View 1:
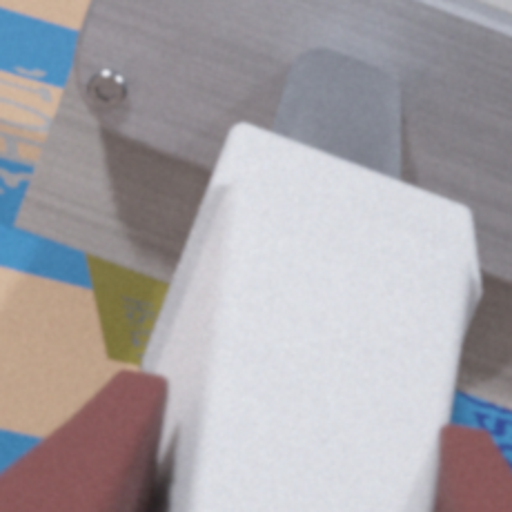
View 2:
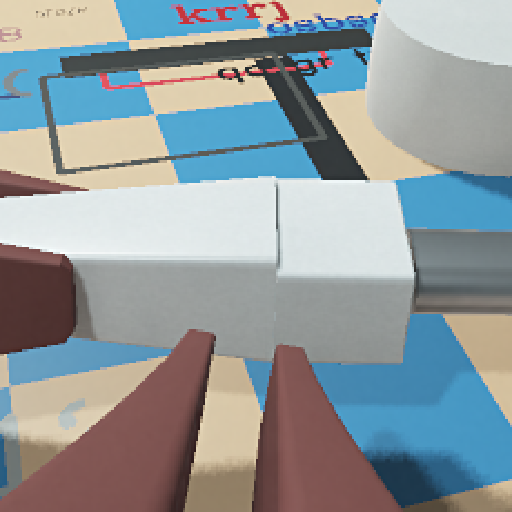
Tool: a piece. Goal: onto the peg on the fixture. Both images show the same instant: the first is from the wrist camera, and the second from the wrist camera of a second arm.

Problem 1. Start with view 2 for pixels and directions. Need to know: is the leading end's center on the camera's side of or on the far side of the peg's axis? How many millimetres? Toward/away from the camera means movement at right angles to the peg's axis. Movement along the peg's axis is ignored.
0.0 mm

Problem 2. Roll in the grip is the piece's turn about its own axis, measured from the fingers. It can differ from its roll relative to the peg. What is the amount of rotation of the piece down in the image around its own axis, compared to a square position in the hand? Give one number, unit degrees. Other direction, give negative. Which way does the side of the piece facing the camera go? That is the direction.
11
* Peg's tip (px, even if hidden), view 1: x=322, y=245
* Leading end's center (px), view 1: x=321, y=250
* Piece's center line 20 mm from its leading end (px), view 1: x=309, y=339
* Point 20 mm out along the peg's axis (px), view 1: x=310, y=332
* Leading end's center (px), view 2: x=398, y=269
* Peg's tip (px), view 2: x=409, y=270
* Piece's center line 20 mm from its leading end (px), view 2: x=256, y=267
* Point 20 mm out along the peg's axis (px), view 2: x=267, y=267
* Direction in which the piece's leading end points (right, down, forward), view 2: [1.00, 0.03, 0.06]
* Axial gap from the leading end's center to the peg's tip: 1.5 mm
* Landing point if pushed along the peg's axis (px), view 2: x=409, y=270
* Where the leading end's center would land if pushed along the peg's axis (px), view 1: x=322, y=245

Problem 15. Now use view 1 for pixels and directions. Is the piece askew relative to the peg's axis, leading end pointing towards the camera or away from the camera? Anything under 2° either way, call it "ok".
ok
